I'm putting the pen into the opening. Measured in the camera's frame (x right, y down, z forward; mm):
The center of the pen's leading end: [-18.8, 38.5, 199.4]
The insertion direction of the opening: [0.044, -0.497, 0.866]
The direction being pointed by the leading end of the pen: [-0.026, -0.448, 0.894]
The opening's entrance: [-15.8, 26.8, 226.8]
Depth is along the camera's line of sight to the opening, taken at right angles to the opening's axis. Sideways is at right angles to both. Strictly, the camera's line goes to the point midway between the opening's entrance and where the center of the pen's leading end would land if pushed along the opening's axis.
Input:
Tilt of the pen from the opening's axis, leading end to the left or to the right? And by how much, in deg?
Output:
left, 3 degrees
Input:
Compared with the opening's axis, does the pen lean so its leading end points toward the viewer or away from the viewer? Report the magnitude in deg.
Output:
away, 4 degrees
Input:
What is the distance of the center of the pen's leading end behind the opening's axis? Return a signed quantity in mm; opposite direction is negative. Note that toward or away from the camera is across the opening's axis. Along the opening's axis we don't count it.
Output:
-3
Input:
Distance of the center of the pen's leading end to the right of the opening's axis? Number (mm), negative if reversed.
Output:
-2
